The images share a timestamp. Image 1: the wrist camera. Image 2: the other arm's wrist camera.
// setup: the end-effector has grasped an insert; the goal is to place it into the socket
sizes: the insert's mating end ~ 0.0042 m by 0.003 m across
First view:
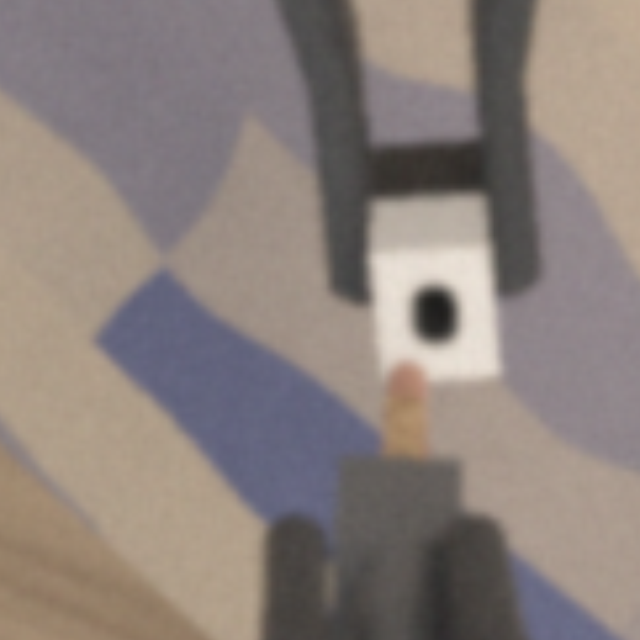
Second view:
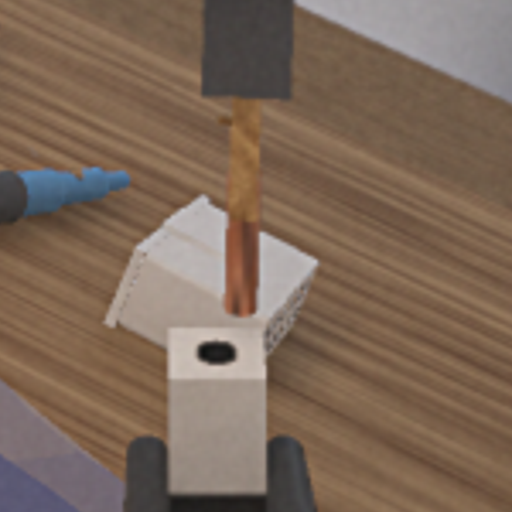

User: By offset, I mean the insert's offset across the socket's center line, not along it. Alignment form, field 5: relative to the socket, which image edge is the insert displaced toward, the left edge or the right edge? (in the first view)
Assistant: Left edge

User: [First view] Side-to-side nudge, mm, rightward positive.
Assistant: 2.0 mm

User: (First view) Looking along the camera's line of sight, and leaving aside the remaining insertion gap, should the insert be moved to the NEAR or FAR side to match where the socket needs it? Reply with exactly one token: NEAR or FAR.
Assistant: NEAR

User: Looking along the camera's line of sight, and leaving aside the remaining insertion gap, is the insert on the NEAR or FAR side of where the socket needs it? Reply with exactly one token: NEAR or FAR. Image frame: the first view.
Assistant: FAR
